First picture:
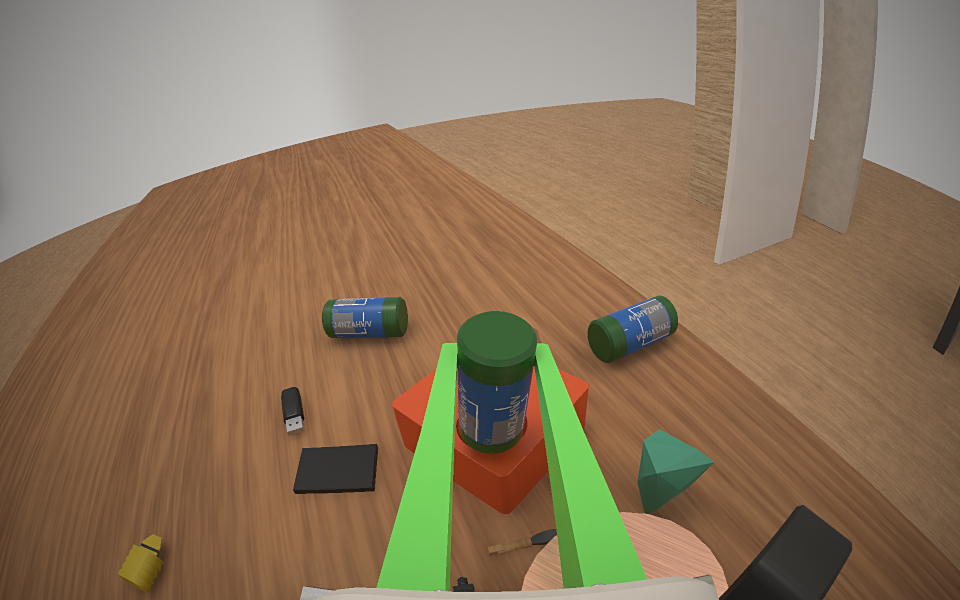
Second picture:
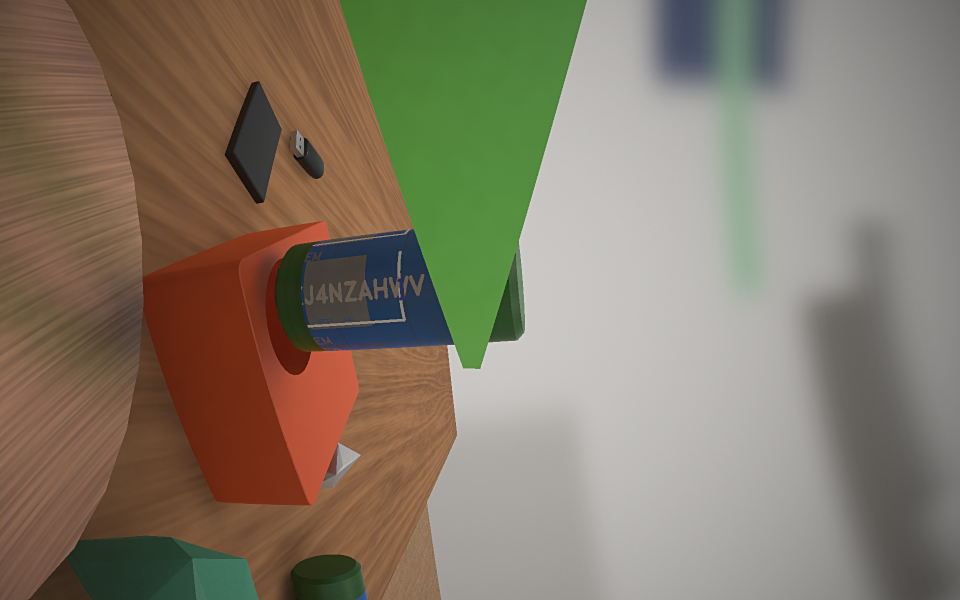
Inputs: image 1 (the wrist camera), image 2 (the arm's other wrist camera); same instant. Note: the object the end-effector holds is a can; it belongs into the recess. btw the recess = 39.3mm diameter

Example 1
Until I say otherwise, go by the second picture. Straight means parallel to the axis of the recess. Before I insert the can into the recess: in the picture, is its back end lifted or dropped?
Dropped

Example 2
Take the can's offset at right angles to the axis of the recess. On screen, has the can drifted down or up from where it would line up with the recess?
Up

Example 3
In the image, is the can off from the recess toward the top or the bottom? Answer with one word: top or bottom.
top

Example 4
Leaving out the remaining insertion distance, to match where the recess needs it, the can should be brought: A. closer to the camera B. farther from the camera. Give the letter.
B

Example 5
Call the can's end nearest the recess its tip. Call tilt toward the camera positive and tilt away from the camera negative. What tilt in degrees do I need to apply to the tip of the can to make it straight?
+8°
